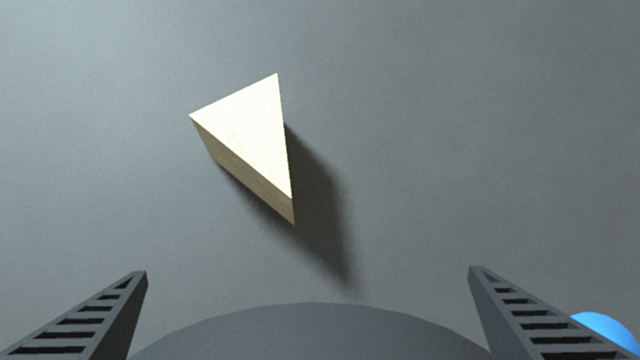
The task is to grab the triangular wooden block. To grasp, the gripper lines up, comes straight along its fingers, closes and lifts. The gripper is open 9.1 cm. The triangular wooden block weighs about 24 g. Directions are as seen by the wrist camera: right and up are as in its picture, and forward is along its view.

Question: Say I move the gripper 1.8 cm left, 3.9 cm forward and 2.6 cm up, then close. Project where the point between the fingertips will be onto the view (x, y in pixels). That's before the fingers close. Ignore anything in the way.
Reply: (261, 181)

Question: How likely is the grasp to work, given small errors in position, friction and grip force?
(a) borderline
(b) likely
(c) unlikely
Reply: c
